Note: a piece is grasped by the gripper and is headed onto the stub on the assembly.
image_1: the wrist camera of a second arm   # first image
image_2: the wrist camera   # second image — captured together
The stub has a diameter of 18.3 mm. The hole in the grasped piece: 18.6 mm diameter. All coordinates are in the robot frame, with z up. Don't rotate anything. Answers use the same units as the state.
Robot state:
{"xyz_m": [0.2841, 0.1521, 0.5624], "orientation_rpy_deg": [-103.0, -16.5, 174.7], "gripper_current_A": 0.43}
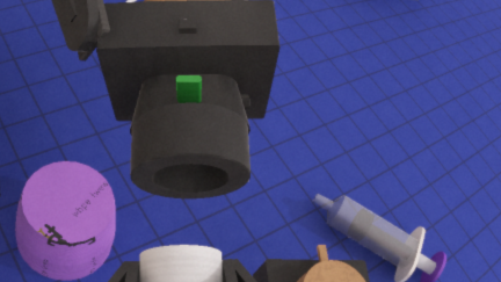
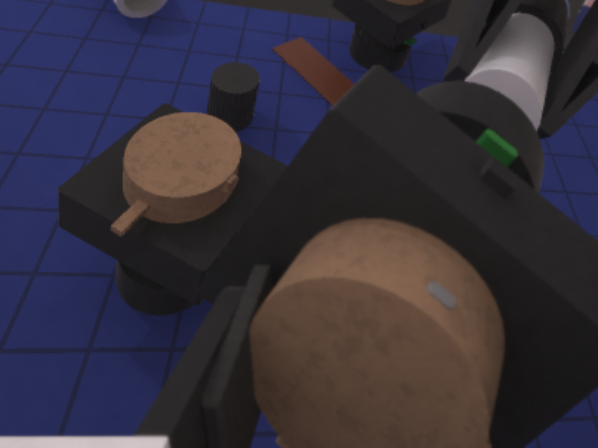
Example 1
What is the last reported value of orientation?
[-103.0, -16.5, 174.7]
